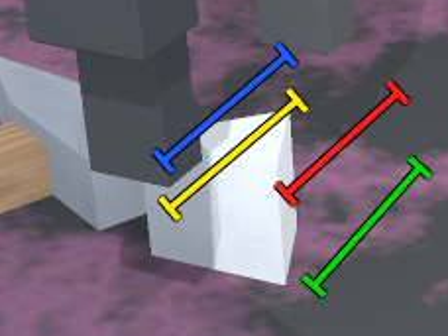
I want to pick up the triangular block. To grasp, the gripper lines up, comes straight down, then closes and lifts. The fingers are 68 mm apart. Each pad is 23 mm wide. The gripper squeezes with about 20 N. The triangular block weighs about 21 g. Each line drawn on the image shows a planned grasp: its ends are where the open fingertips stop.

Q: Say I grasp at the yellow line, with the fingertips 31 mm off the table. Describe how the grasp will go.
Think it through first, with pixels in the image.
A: Open fingertips: [169, 208] and [297, 100]
Way in: clear.
The fingers overlap it by 6 mm from their tips.
Width at the pads: 29 mm
Once gripped, the pads press on it head-on.
Weight: about 21 g
Center of mass: [239, 196], 2 mm horizontally from the middle of where it's gripped
The pads can hold that.
Answer: It's held firmly, and lifts cleanly.
